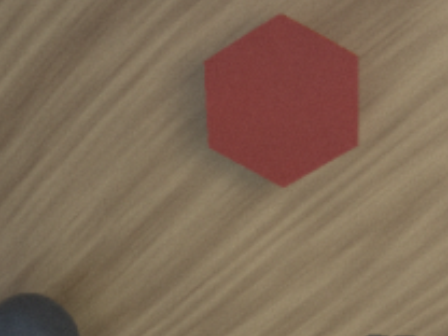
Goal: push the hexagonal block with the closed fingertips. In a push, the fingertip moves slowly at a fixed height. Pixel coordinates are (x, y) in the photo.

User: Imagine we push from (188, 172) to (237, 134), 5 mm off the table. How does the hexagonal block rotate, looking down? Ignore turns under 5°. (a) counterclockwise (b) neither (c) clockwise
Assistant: b
